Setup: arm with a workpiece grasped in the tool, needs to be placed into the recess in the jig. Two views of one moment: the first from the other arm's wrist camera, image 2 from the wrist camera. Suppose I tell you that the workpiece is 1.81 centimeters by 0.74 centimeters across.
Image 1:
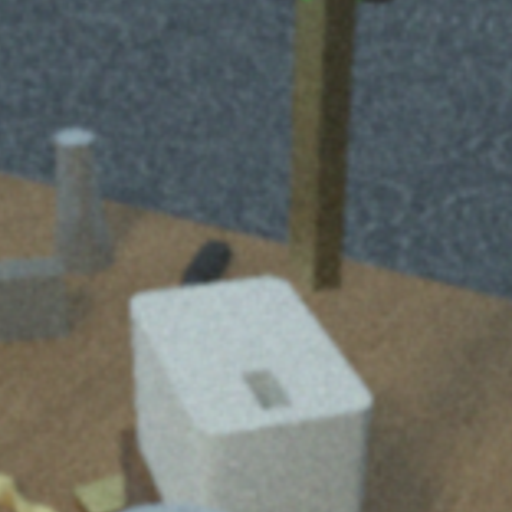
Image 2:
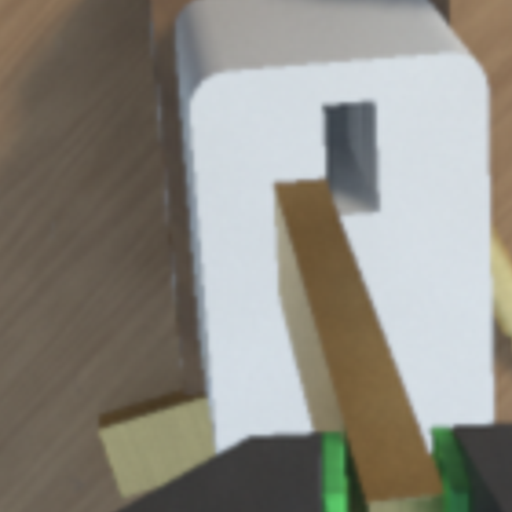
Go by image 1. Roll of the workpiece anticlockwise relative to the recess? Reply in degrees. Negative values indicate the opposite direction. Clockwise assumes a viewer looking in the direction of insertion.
-1
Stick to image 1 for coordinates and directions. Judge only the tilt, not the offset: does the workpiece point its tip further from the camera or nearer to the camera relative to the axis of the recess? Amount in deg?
Nearer, 1°
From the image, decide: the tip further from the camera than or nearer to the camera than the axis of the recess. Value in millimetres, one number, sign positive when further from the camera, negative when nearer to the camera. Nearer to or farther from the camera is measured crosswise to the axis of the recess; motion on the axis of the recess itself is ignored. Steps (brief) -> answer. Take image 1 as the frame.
Image 1: tip at [314, 274], recess at [266, 389]
Image 2: tip at [301, 238], recess at [351, 159]
Let g be the gap along the axis, d the offset away from image 1's camera, and s the offset to the right in image 1
s ≈ 11.1 mm
In image 1 it looks 28.6 mm out along the axis: 0.85 g + 0.53 d - 0.01 s = 28.6
In image 2 it looks -11.1 mm across the axis (right is positive): -0.65 d - 0.76 s = -11.1
Solving: g = 31.2 mm, d = 4.1 mm
Answer: 4.1
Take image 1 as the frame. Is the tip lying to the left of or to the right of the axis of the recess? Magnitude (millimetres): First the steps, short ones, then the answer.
Tip at [314, 274], recess at [266, 389]
Gap along the axis ≈ 31.4 mm
Pushed straight in, it lands at [309, 382]
Its miss has a component of 42.3 px to the right
Scale that way ≈ 3.81 px/mm
Offset = 42.3 / 3.81 = 11.1 mm
Answer: Right, 11.1 mm
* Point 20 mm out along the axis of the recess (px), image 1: [268, 321]
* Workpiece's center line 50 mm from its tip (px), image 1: [322, 71]
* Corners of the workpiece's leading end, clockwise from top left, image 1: [288, 261], [315, 257], [341, 289], [312, 292]
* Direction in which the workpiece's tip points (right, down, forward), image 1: [-0.05, 0.80, 0.60]
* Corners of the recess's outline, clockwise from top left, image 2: [322, 104], [375, 100], [380, 212], [328, 217]
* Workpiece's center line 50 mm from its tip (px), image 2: [354, 405]
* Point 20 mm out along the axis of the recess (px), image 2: [371, 203]
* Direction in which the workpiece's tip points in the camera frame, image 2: [-0.18, -0.33, 0.93]
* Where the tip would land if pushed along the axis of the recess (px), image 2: [278, 165]
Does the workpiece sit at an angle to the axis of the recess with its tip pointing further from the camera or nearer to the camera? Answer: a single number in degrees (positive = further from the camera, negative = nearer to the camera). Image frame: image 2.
-1
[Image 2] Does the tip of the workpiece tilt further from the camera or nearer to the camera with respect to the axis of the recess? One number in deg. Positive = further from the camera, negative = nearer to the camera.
-1
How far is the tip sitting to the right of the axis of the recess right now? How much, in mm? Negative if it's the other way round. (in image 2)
-11.3
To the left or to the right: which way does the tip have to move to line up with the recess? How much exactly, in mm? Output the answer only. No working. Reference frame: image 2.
Right, 11.3 mm
